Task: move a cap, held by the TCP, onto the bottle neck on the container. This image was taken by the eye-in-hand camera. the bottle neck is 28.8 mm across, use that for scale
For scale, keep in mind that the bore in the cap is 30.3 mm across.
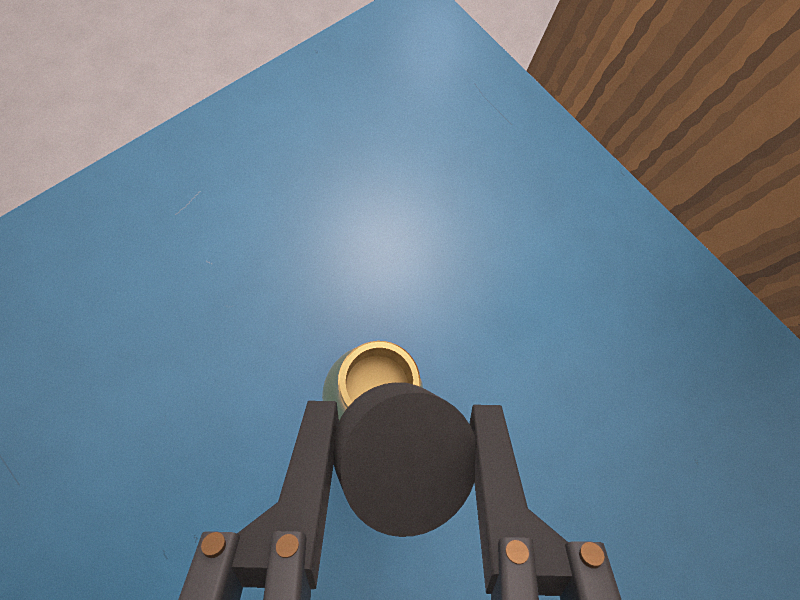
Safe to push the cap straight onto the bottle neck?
Not yet. Swing the cap's upper end 9.8 degrees to the left and 15.7 degrees toward the top of the picture, pivoting on its leading end. Move the cap 2.9 mm to the left and 21.3 mm toward the top of the picture. Then guide it straight on.
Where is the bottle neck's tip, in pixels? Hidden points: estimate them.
(379, 380)
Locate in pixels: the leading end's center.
(395, 445)
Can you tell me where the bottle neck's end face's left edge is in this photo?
(339, 380)
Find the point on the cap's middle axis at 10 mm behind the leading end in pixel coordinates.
(405, 456)
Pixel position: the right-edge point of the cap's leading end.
(454, 442)
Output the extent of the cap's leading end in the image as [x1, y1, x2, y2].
[332, 382, 454, 508]
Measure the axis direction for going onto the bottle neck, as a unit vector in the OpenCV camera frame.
[-0.10, 0.28, 0.95]
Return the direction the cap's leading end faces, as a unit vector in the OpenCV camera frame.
[-0.26, 0.00, 0.97]
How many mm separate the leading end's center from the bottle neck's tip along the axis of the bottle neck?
Can't tell exactly from nearly end-on: about 28 to 46 mm. A look from the side would settle it.
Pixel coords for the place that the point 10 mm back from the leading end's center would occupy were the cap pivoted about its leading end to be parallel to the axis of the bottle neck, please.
(398, 445)
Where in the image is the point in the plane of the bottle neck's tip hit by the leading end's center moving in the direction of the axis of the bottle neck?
(387, 445)
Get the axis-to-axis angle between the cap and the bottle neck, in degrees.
18.6 degrees
